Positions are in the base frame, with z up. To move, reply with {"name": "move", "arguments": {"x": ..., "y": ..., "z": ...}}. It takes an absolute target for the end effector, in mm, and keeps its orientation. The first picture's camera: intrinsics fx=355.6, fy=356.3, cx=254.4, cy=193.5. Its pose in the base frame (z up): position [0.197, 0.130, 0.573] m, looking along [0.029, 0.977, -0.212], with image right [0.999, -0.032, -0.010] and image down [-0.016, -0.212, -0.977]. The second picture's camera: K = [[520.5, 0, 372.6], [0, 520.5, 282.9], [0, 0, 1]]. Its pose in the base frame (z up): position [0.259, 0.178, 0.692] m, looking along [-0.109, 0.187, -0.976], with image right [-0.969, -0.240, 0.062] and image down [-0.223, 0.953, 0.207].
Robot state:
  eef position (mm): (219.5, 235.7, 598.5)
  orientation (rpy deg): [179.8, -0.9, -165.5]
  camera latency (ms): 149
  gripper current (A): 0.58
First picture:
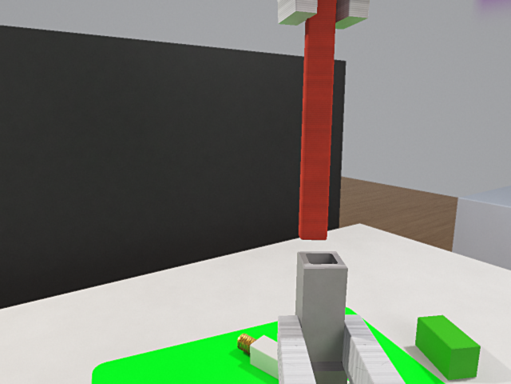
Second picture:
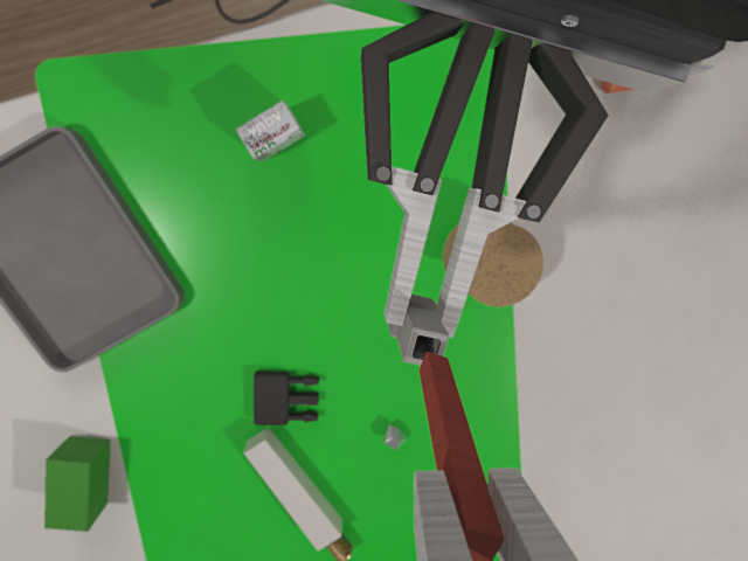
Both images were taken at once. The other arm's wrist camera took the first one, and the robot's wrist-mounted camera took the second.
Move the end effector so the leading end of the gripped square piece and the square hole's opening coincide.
{"name": "move", "arguments": {"x": 221.7, "y": 232.7, "z": 593.1}}
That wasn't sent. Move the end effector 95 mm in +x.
{"name": "move", "arguments": {"x": 314.5, "y": 235.7, "z": 598.5}}
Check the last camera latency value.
149 ms
